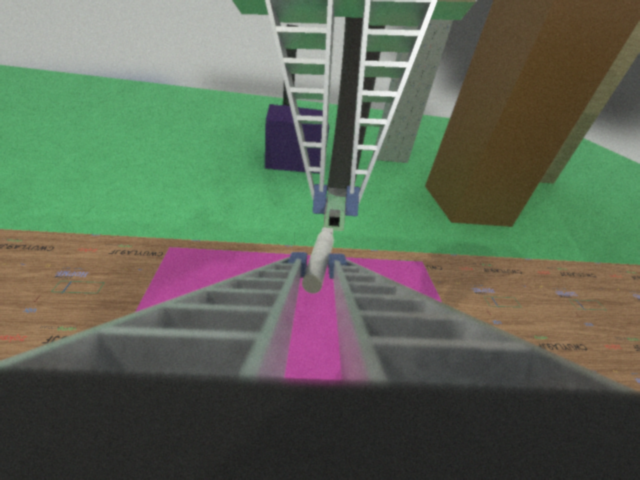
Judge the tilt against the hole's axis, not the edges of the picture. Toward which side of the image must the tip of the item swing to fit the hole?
Left
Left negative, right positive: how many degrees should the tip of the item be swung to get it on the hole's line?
-4.5°
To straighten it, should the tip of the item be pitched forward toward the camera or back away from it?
The tip should be pitched forward toward the camera.
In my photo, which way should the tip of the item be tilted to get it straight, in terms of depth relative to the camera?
Toward the camera
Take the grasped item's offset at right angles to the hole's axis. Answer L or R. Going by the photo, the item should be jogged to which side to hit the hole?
R
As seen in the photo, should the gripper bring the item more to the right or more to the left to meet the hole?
It should bring it more to the right.
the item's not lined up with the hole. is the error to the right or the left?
to the left
